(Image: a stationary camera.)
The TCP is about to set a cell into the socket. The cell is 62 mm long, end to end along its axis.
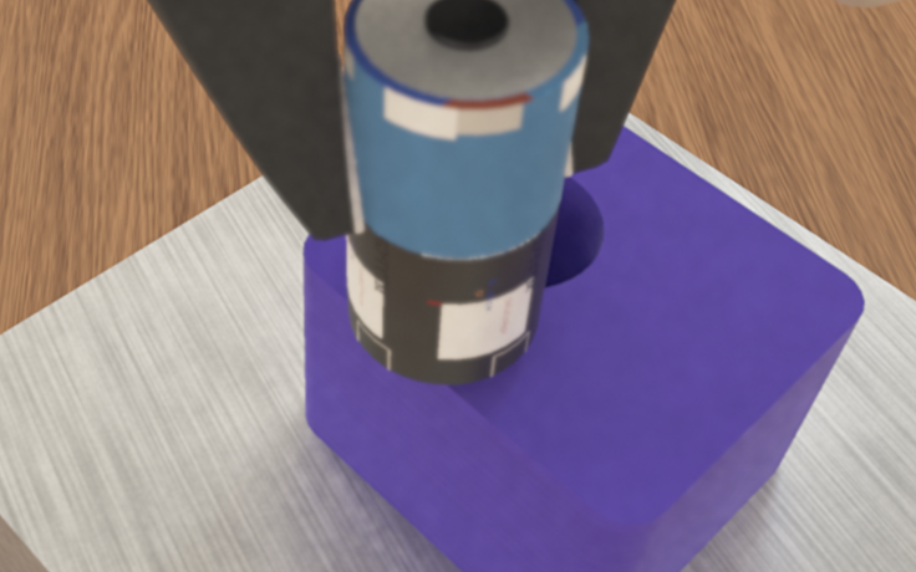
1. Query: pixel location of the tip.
(443,308)
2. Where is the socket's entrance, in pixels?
(515,220)
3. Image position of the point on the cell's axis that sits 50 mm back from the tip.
(461,87)
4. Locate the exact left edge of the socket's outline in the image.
(426,207)
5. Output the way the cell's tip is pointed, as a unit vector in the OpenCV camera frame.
[-0.04, 0.64, 0.76]
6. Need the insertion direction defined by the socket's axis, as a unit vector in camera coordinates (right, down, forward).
[-0.07, 0.65, 0.76]
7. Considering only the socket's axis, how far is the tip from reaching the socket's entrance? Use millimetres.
4 mm
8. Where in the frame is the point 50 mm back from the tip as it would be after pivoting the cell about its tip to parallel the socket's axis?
(471,86)
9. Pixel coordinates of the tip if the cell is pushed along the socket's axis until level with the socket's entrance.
(441,323)
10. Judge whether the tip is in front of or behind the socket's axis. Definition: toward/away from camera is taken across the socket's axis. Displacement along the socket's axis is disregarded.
In front
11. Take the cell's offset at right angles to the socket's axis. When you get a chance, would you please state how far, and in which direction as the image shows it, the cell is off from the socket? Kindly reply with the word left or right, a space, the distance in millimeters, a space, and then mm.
left 10 mm
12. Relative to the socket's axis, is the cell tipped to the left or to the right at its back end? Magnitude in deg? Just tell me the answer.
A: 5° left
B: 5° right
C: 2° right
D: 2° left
D
